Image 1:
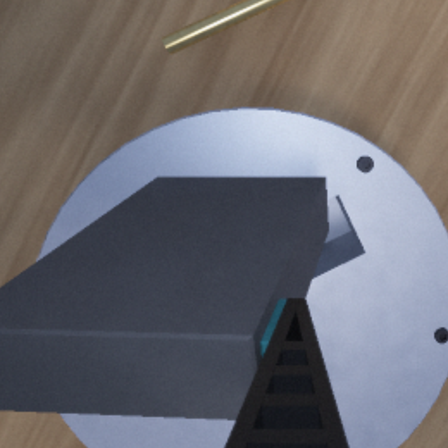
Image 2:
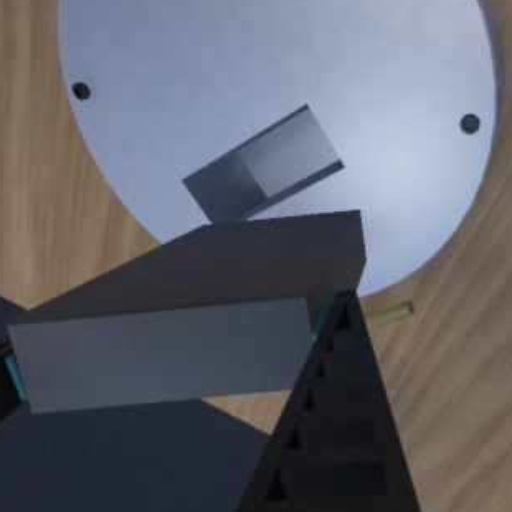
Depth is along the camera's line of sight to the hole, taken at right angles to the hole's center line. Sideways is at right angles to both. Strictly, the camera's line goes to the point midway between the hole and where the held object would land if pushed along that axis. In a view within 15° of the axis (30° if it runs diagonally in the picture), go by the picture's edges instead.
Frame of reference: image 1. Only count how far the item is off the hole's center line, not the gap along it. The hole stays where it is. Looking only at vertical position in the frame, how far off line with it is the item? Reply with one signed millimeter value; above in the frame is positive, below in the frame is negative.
+22.0 mm
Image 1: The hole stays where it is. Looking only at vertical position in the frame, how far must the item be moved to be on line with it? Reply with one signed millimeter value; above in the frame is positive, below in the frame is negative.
-22.0 mm
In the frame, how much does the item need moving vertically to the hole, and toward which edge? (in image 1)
22.0 mm, toward the bottom edge
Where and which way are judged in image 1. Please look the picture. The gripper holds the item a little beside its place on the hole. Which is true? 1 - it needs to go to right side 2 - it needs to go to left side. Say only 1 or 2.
1
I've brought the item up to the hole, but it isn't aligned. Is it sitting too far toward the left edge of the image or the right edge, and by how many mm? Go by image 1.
The left edge, 9.1 mm
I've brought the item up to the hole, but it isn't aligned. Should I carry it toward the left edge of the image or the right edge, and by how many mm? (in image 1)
The right edge, 9.1 mm
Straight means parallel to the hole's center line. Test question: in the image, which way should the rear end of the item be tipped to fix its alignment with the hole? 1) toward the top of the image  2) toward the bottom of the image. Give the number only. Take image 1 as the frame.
1
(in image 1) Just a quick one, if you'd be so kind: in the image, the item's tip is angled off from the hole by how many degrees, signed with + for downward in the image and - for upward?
-11°
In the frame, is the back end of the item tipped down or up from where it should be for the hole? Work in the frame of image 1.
down
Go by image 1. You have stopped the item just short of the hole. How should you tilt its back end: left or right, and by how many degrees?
Right, 13°
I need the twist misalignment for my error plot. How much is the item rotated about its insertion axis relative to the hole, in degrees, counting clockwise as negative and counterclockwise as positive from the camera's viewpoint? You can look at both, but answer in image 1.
-23°
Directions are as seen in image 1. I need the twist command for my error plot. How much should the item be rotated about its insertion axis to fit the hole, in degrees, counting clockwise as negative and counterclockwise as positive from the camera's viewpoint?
23°
